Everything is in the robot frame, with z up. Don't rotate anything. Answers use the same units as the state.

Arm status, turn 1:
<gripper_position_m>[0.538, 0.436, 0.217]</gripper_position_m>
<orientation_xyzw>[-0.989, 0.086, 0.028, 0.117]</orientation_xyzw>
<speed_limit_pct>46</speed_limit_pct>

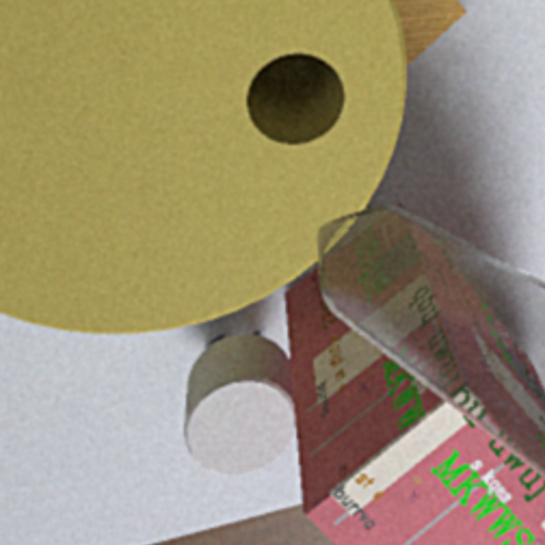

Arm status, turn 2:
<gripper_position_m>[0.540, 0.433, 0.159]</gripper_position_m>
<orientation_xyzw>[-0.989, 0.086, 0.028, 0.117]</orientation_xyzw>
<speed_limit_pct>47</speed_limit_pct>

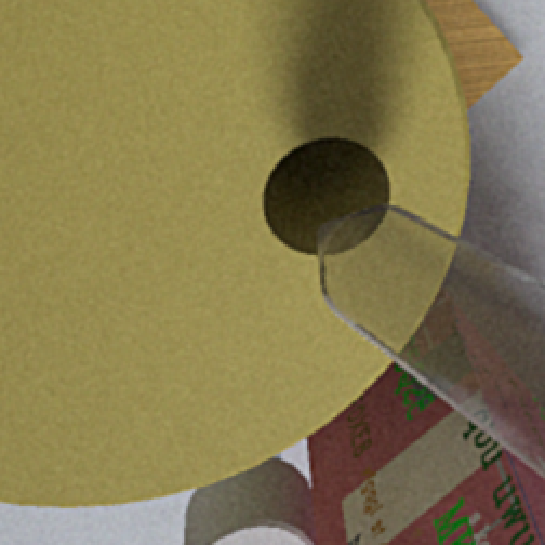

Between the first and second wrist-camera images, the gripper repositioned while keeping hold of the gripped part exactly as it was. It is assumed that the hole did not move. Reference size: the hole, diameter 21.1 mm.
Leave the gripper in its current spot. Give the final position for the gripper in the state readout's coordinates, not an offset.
[0.540, 0.433, 0.159]
